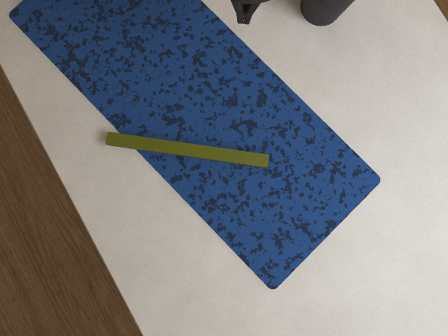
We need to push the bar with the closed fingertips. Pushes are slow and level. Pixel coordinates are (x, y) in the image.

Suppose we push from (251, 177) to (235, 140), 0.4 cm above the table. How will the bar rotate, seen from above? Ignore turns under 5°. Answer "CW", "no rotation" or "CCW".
CCW

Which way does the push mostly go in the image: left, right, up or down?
up
